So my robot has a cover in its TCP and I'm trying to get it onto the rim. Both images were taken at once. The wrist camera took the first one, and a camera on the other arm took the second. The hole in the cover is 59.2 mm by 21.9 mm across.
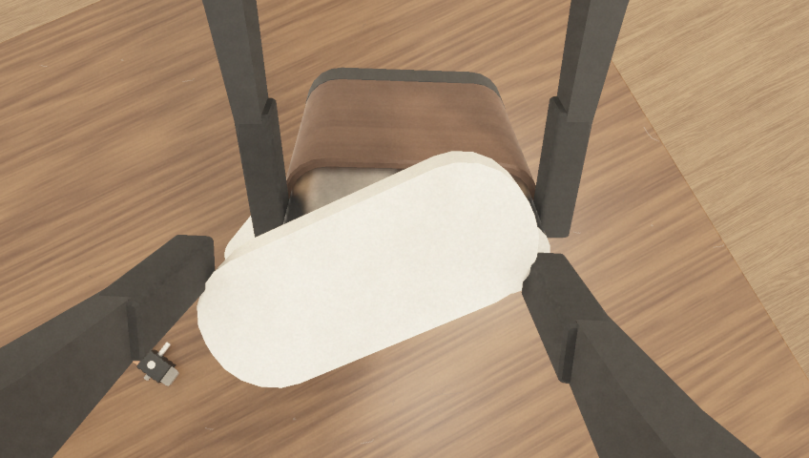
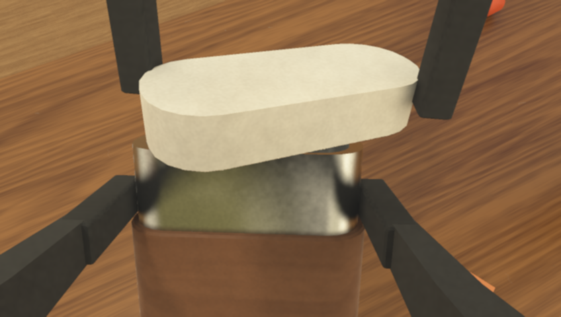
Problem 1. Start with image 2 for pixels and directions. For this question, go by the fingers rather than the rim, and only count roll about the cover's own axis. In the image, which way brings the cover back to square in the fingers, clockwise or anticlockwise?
clockwise

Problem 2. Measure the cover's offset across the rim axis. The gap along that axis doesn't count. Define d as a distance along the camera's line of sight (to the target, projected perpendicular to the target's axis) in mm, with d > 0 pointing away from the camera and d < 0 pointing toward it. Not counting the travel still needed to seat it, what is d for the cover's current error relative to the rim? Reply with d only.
-4.8

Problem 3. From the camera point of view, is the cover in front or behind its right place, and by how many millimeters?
In front, 4.8 mm

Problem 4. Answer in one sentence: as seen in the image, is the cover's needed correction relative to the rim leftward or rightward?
Its needed correction is leftward.

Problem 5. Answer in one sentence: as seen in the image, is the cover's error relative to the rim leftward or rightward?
Its error is rightward.

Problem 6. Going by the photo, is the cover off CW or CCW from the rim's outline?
It's off 28° CCW.

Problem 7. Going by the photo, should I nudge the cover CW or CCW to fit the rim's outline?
Nudge it 28° CW.

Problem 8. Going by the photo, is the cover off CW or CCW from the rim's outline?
It's off 28° CCW.

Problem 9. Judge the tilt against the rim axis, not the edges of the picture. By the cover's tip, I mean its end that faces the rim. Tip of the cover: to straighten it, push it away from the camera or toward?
Toward

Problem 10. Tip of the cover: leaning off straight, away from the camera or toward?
Away

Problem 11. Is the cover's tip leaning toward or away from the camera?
It's leaning away from the camera.

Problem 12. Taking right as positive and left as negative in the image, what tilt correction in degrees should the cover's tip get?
2°

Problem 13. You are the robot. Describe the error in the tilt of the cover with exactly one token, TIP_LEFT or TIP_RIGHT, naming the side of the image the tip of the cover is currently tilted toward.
TIP_LEFT

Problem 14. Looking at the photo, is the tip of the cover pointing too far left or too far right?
It's pointing too far left.
